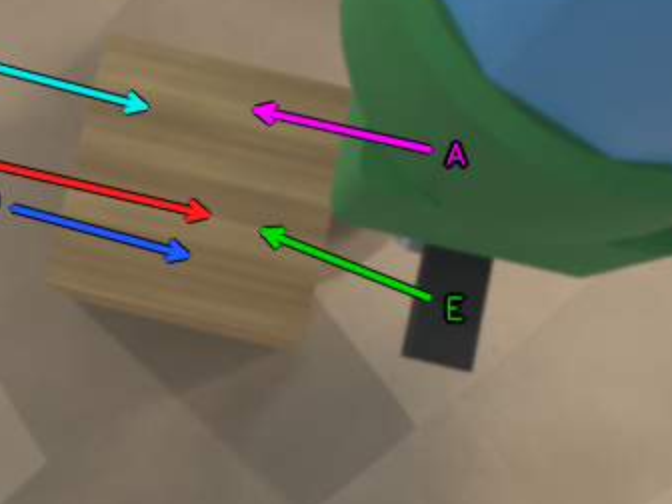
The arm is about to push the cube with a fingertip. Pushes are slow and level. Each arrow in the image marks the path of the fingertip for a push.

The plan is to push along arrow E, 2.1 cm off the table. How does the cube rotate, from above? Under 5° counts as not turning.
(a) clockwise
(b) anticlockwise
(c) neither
c
